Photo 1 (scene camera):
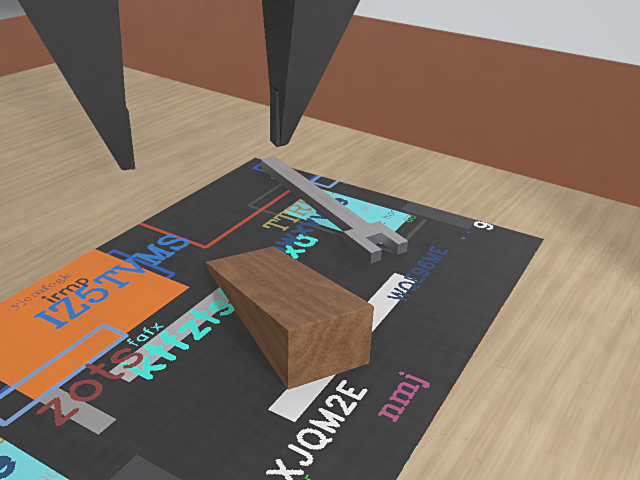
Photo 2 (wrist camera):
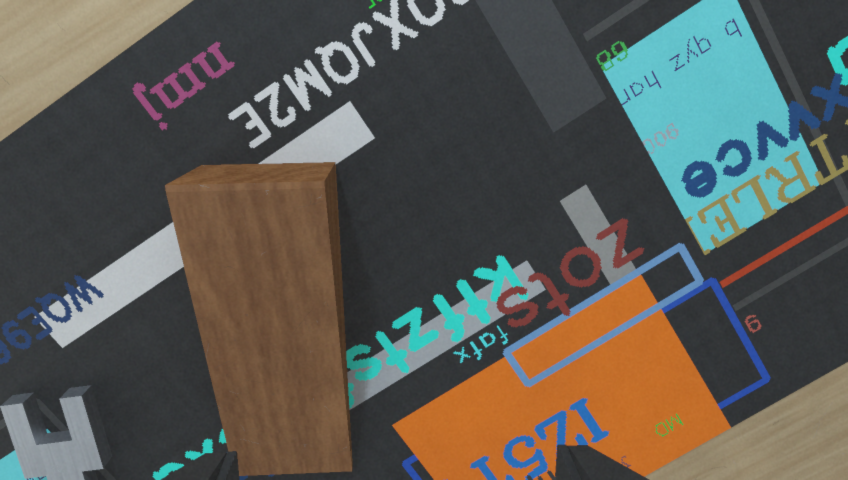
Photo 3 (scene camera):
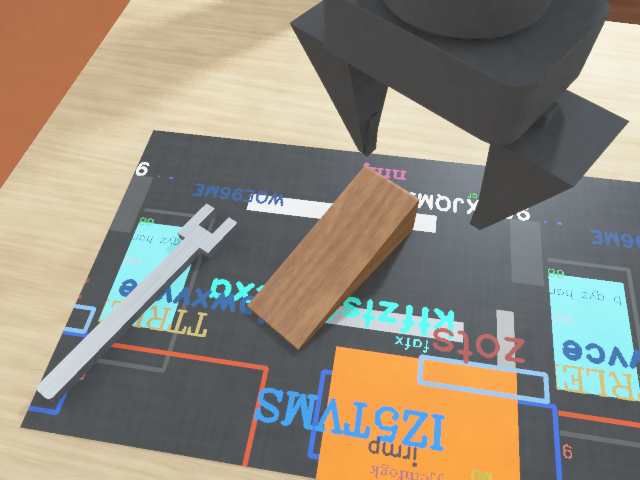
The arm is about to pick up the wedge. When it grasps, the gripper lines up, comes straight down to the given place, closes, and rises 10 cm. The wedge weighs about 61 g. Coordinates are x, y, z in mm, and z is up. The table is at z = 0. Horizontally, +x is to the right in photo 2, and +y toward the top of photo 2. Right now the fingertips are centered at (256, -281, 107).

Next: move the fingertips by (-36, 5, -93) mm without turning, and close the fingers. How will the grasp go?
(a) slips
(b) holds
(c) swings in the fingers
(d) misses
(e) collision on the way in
b
